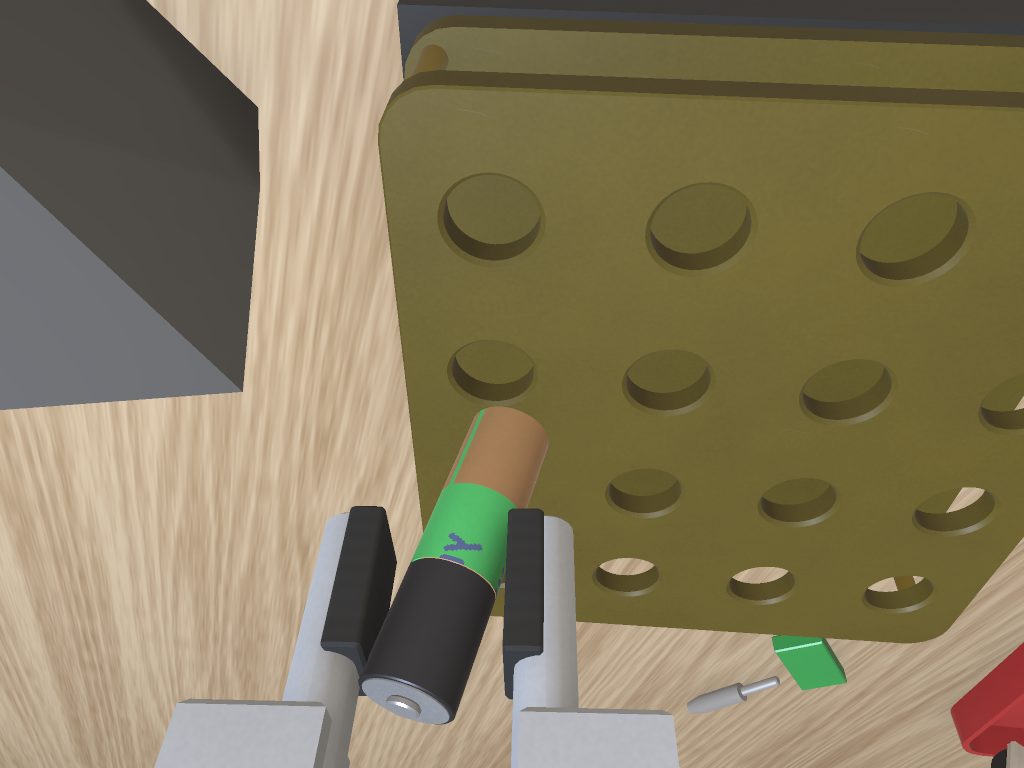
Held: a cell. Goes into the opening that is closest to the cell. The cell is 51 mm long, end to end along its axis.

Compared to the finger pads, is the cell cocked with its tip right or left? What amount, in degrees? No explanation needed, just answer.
right, 15 degrees
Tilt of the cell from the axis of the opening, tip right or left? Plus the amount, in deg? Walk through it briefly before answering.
Tip at (511, 432)
50 mm back along its center line: (405, 702)
If it were straight, that would be at (485, 708)
The difference has a component of 81.8 px left
At about 7.41 px/mm, that's 81.8 / 7.41 = 11.0 mm
Its tail end leans asin(11.0 / 50) = 13° that way, so its tip points right
=> right, 13 degrees
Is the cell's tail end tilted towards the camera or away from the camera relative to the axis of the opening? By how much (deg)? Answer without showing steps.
away, 5 degrees
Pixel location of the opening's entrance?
(492, 374)
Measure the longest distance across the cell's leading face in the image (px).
79 px
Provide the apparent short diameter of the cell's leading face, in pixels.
48 px
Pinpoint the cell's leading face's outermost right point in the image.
(549, 443)
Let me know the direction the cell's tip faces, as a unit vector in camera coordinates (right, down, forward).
[0.29, -0.70, 0.65]
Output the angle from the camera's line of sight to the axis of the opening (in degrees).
43 degrees
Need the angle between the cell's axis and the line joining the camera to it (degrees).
53 degrees
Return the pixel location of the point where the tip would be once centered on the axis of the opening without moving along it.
(485, 430)
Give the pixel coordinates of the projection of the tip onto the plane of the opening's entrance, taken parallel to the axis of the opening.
(516, 376)
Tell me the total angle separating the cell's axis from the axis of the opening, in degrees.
14 degrees
